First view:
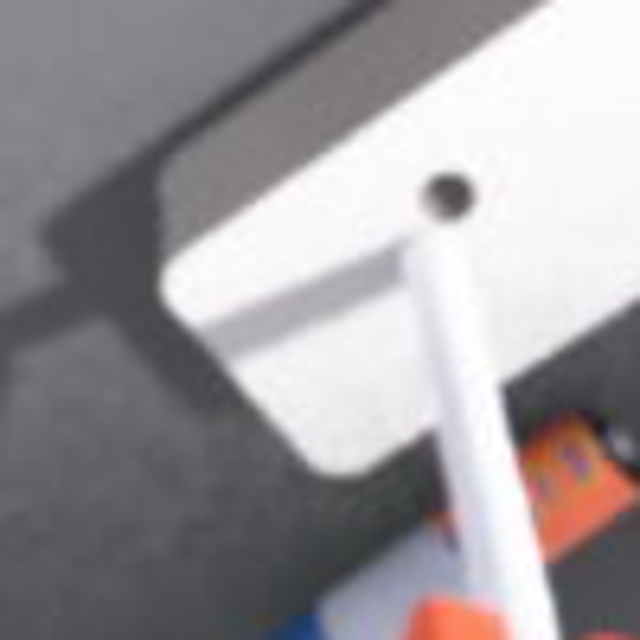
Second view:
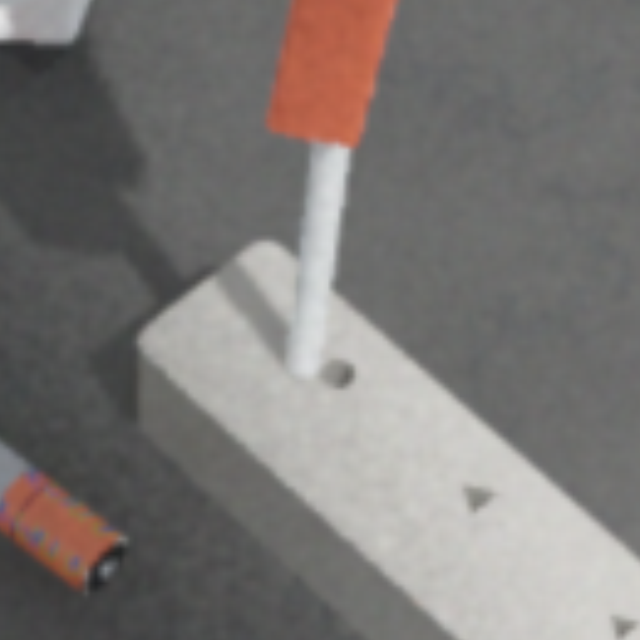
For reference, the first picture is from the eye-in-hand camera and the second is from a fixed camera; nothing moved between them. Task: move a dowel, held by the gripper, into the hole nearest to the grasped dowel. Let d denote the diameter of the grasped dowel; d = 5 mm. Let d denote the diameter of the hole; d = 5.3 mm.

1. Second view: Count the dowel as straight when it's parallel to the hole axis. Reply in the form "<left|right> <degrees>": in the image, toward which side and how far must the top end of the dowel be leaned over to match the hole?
left 1.5
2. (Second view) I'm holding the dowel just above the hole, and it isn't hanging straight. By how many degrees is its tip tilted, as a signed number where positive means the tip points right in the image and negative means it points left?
-1.5°
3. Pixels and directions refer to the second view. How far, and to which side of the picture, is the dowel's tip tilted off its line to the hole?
1.5° to the left
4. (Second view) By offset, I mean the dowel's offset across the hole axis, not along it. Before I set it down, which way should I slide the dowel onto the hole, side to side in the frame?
Right
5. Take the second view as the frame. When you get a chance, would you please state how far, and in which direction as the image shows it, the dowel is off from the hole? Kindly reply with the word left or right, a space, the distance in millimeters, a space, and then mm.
left 5 mm
